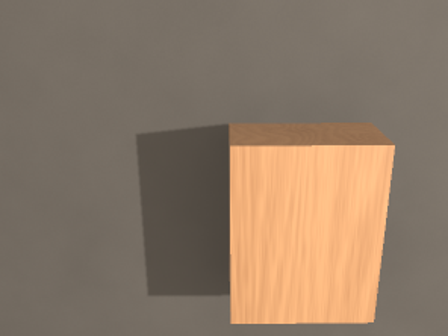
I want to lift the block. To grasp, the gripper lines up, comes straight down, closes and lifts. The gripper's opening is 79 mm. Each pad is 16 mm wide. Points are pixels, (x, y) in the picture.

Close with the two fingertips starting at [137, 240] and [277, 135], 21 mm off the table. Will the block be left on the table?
Yes
